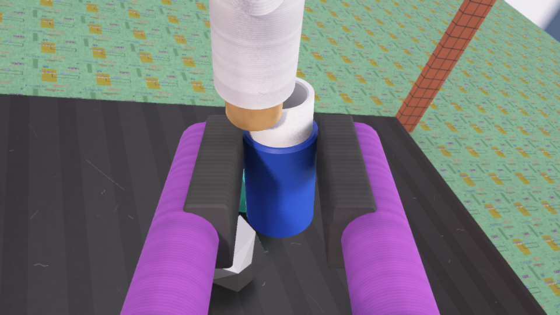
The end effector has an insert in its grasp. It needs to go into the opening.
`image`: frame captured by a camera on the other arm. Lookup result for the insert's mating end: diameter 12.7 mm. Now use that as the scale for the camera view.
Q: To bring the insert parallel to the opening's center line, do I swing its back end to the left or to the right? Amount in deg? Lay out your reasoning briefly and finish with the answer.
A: Tip at (253, 111)
20 mm back along its center line: (255, 39)
If it were straight, that would be at (250, 28)
The difference has a component of 5.6 px to the right
At about 5.1 px/mm, that's 5.6 / 5.1 = 1.1 mm
Its back end leans asin(1.1 / 20) = 3° that way, so its tip points to the left
Answer: left, 3°
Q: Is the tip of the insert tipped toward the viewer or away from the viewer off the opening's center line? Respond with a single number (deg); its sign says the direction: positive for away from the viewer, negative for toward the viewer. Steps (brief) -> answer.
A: Tip at (253, 111)
20 mm back along its center line: (255, 39)
If it were straight, that would be at (250, 28)
The difference has a component of 9.1 px toward the viewer
At about 2.27 px/mm, that's 9.1 / 2.27 = 4.0 mm
Its back end leans asin(4.0 / 20) = 12° that way, so its tip points away from the viewer
Answer: +12
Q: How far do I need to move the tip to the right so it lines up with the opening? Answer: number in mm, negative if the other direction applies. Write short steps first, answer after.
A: Tip at (253, 111), opening at (279, 92)
Gap along the axis ≈ 1.4 mm
Pushed straight in, it lands at (254, 116)
Its miss has a component of 26.4 px to the left
Scale that way ≈ 4.25 px/mm
Offset = 26.4 / 4.25 = 6.2 mm
Answer: +6.2
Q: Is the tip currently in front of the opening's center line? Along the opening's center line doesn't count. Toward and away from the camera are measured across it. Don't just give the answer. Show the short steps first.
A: Tip at (253, 111), opening at (279, 92)
Gap along the axis ≈ 1.4 mm
Pushed straight in, it lands at (254, 116)
Its miss has a component of 23.2 px toward the viewer
Scale that way ≈ 2.37 px/mm
Offset = 23.2 / 2.37 = 9.8 mm
Answer: yes
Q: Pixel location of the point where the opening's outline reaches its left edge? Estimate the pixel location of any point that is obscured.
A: (252, 93)
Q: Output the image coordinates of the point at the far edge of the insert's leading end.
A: (254, 92)
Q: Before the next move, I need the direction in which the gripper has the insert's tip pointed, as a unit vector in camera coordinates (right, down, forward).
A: [-0.06, 0.62, 0.78]
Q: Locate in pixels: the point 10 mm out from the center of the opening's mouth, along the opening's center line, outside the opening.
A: (279, 55)
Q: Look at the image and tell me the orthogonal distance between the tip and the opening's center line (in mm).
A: 11.6 mm
